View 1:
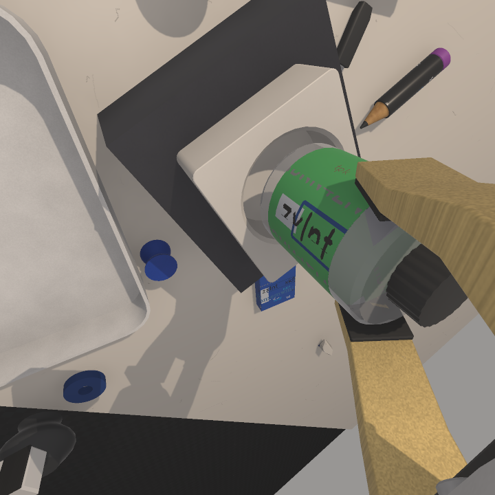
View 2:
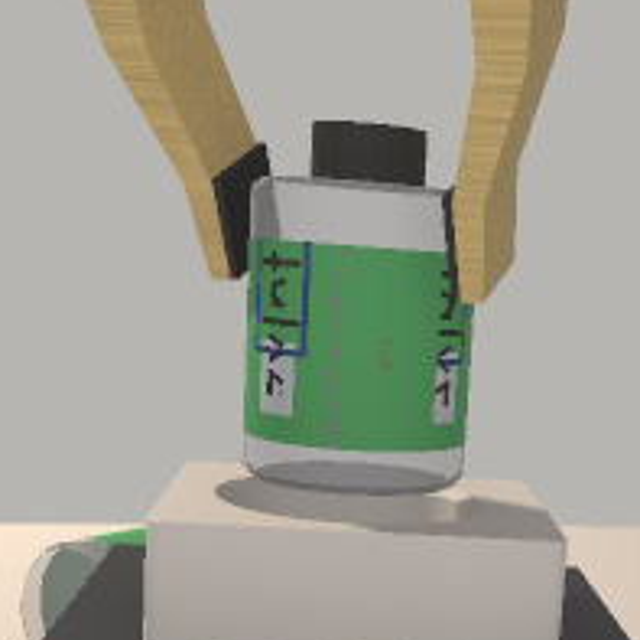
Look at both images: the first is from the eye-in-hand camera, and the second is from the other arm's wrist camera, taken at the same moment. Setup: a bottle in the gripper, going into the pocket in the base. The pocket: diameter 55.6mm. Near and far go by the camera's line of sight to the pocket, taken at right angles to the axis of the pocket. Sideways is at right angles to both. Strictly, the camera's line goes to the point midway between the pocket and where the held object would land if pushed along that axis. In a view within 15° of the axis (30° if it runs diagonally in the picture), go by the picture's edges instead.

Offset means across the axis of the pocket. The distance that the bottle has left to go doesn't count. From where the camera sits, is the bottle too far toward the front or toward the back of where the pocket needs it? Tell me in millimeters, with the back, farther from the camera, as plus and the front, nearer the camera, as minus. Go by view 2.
+1 mm
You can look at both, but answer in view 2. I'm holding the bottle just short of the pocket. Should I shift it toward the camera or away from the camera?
I should shift it toward the camera.
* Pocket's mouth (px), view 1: [297, 191]
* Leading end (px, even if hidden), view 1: [303, 194]
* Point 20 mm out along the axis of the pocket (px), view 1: [322, 209]
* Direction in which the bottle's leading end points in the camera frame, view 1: [-0.43, -0.52, 0.74]
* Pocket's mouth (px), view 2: [350, 496]
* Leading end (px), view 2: [353, 477]
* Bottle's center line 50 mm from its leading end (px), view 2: [364, 247]
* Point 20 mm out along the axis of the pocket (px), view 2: [355, 406]
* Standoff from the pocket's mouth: 4 mm
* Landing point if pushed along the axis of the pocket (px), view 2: [352, 496]
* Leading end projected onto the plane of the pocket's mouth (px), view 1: [298, 191]
